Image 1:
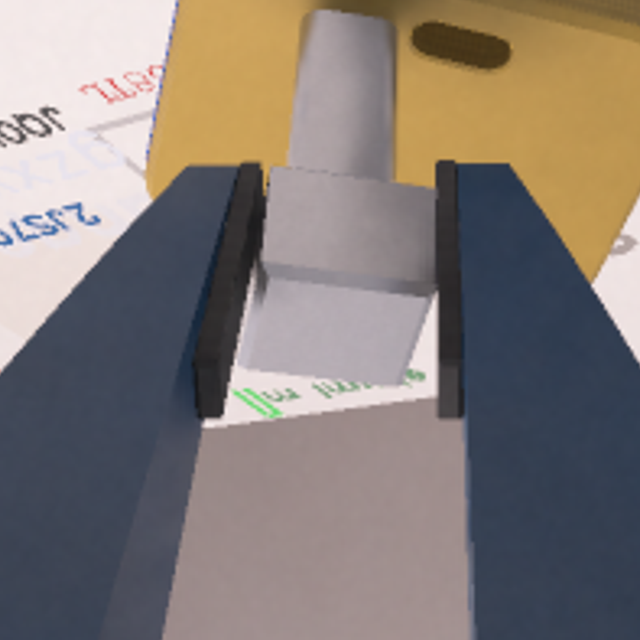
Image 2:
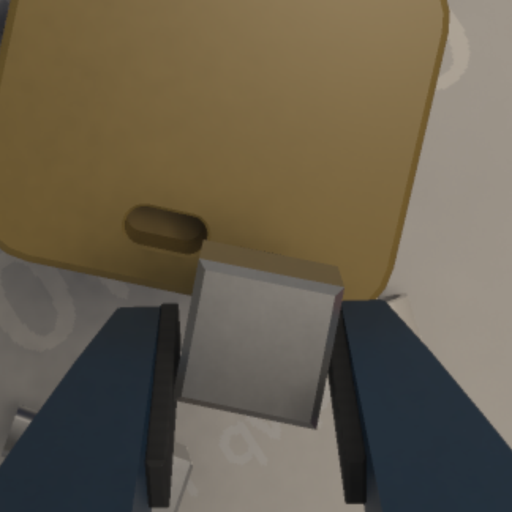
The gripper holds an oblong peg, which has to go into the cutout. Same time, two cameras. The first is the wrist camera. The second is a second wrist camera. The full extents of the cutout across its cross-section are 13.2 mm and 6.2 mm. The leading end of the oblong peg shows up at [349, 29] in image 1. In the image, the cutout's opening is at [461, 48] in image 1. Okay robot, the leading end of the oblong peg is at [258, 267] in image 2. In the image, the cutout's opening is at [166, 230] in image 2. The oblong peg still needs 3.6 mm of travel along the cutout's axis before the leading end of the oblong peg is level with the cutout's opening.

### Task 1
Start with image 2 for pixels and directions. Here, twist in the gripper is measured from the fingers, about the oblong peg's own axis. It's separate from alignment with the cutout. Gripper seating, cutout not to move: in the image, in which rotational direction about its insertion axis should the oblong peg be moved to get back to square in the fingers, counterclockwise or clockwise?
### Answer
Counterclockwise
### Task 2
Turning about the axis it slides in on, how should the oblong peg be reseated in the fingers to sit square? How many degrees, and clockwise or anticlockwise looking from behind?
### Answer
13 degrees anticlockwise
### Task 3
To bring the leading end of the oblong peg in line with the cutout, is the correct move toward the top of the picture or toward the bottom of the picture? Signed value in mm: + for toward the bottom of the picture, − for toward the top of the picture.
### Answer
-5.1
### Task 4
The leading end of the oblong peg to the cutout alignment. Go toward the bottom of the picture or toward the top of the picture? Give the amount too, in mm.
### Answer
5.1 mm up
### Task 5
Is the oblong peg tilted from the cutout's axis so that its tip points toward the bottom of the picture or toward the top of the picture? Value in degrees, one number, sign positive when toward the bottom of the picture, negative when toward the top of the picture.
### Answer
1
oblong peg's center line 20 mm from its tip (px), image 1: [343, 154]
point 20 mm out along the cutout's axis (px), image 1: [451, 168]
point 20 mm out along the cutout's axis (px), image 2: [167, 259]
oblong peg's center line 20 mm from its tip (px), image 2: [257, 299]
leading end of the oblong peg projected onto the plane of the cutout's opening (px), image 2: [255, 262]
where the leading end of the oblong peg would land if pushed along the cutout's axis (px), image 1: [352, 9]
